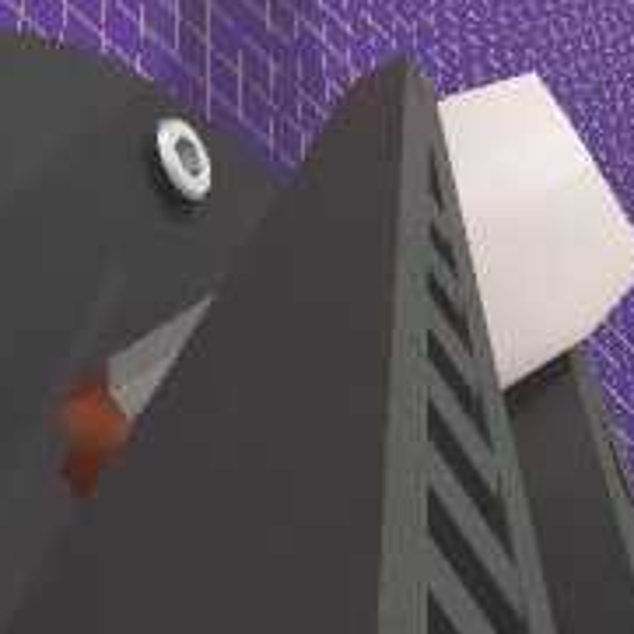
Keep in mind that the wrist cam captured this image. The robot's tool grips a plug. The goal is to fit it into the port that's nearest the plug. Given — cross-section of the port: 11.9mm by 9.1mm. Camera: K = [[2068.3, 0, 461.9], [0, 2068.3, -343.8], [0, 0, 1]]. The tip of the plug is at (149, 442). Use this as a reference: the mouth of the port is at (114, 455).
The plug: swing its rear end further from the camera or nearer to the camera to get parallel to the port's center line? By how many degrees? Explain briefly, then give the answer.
If it were straight, the plug would be seen about 60° from end-on
It's seen about 78° from end-on
Its rear end leans 78 - 60 = 18° further from the camera, so its tip points nearer to the camera
So: nearer, 18 deg
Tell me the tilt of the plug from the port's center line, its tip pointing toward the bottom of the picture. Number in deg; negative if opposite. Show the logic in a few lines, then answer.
Tip at (149, 442)
30 mm back along its center line: (532, 202)
If it were straight, that would be at (538, 271)
The difference has a component of 68.4 px toward the top of the picture
At about 15.76 px/mm, that's 68.4 / 15.76 = 4.3 mm
Its rear end leans asin(4.3 / 30) = 8° that way, so its tip points toward the bottom of the picture
So: 8
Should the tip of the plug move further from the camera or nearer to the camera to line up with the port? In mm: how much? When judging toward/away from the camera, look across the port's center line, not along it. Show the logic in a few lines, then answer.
Tip at (149, 442), port at (114, 455)
Gap along the axis ≈ 3.2 mm
Pushed straight in, it lands at (110, 459)
Its miss has a component of 5.3 px nearer to the camera
Scale that way ≈ 8.09 px/mm
Offset = 5.3 / 8.09 = 0.7 mm
So: further, 0.7 mm
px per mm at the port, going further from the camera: 8.1
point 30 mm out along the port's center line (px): (497, 287)
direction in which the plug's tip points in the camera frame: [-0.86, 0.51, -0.10]
